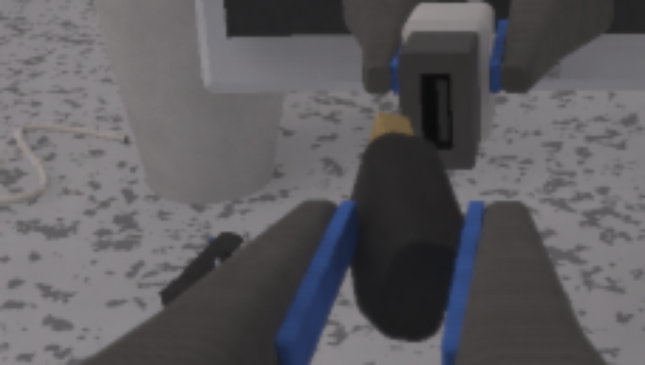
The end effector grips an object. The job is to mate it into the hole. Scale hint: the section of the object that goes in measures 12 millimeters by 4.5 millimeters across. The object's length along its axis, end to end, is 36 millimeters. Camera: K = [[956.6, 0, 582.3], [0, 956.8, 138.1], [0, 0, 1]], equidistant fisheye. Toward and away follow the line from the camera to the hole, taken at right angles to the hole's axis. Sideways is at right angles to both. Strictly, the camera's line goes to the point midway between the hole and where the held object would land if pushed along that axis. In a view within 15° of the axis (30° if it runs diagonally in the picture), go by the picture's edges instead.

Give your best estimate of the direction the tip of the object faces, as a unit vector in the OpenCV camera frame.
[-0.29, -0.40, 0.87]

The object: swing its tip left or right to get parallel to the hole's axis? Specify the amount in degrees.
right, 16°

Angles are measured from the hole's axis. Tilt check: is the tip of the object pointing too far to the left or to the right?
left

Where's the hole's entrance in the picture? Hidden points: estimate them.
(436, 112)

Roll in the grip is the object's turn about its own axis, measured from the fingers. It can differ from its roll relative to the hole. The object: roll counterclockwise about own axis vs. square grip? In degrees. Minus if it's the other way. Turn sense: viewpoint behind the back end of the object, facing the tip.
-20

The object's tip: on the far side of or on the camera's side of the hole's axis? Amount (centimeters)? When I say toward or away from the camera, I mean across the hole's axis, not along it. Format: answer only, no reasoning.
far side, 0.3 cm

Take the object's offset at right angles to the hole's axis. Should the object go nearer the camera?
Yes

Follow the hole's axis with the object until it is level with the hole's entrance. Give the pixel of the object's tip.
(399, 115)

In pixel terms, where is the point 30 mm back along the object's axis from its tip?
(410, 265)

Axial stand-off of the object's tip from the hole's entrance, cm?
1.6 cm

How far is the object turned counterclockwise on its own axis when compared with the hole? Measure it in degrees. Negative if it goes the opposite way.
-20

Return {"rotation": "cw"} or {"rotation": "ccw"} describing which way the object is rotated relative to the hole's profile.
{"rotation": "cw"}
